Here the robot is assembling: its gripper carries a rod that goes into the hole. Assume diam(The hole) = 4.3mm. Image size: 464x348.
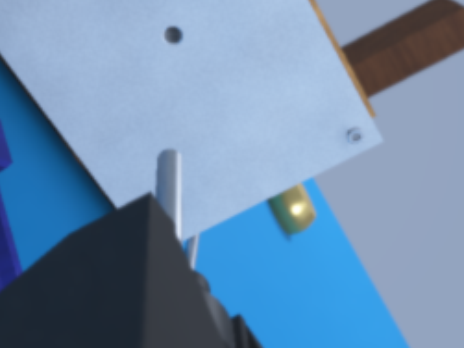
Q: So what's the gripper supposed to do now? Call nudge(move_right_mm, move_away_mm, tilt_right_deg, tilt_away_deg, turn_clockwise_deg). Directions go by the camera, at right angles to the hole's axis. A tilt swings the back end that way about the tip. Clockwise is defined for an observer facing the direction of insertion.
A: nudge(-0.1, 0.0, 0, 0, 0)
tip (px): (169, 159)
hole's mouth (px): (172, 35)
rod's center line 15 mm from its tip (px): (168, 211)
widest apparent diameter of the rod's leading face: 25 px
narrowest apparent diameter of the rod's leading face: 22 px
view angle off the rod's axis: 29 degrees
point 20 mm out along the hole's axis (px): (171, 67)
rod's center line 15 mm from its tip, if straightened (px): (168, 211)
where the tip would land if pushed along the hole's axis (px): (172, 35)
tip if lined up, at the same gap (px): (169, 159)
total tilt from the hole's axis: 0 degrees
